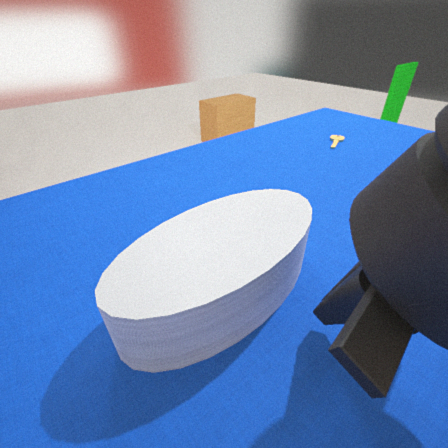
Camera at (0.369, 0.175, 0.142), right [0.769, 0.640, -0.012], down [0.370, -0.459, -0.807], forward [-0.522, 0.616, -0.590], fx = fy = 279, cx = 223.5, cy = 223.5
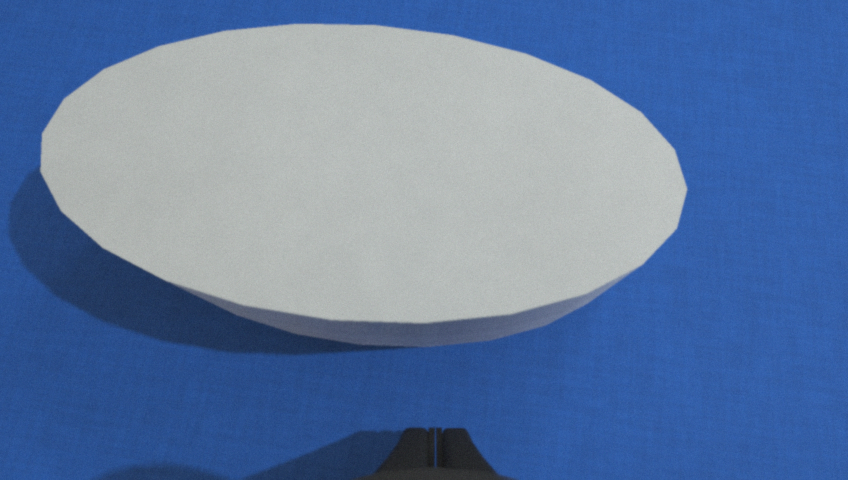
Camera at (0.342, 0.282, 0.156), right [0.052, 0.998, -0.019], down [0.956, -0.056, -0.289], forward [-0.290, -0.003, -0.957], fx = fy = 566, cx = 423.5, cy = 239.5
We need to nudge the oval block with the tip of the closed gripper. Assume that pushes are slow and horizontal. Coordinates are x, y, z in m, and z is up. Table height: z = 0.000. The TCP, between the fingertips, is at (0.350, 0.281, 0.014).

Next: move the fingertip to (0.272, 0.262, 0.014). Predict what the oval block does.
It slides along with almost no turn.

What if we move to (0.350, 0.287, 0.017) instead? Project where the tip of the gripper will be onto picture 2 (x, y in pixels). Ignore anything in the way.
(459, 444)

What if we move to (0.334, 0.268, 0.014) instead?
(376, 377)
